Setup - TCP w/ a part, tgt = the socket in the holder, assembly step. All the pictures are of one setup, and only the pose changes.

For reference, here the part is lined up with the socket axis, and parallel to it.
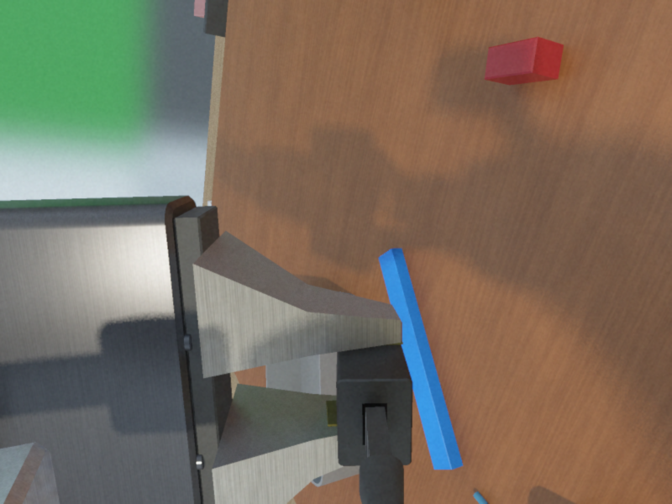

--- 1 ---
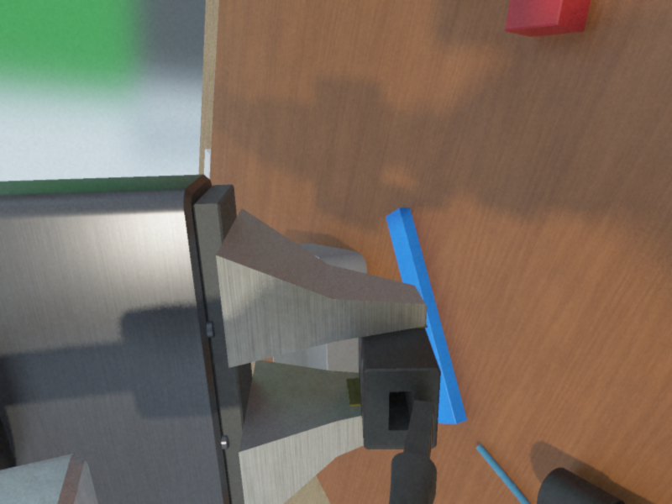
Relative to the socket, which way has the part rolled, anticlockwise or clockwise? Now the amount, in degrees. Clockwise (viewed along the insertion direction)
0°

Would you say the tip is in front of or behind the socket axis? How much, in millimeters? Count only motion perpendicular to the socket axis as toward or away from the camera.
behind, 1.2 mm

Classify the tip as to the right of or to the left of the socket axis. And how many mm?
right, 4.7 mm

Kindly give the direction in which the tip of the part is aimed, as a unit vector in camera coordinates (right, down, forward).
[0.28, -0.28, 0.92]

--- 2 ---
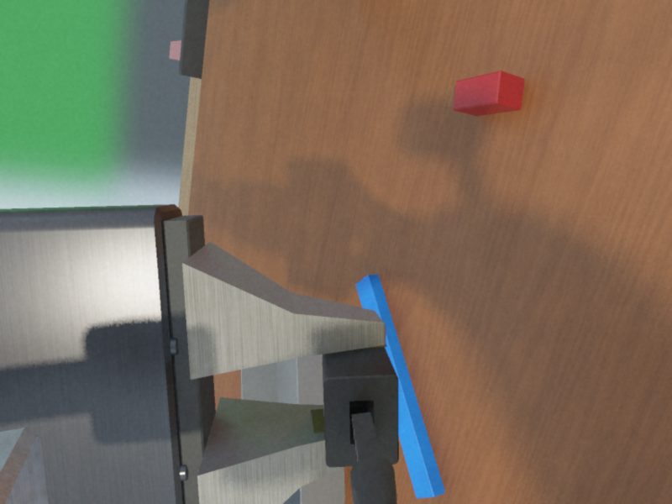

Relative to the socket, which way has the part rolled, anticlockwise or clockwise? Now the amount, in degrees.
anticlockwise, 5°

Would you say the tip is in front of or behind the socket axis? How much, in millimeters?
behind, 1.5 mm

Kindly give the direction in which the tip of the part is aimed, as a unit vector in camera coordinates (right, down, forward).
[-0.05, -0.18, 0.98]
